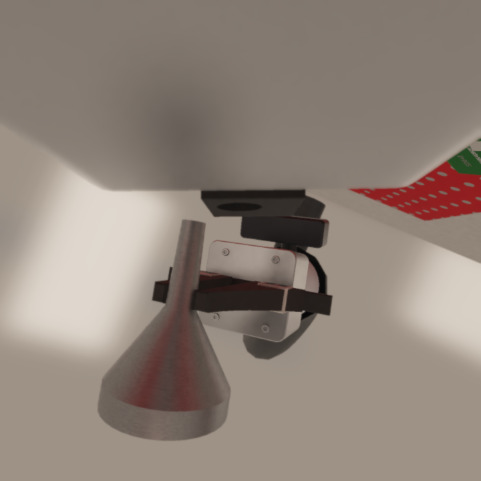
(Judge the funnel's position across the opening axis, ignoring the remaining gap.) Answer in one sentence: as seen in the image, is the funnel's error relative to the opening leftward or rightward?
Its error is leftward.
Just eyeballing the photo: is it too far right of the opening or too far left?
It's too far left.
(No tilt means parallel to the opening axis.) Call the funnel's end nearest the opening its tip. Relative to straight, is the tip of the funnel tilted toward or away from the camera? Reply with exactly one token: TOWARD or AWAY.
TOWARD
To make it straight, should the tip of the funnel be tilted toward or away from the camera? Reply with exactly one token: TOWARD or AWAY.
AWAY
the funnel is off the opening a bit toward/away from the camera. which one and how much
away, 19.5 mm
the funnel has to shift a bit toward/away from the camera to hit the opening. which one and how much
toward, 19.5 mm
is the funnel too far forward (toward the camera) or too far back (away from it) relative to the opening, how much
too far back, 19.5 mm
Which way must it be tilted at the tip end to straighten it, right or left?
left
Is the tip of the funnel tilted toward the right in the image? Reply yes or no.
yes
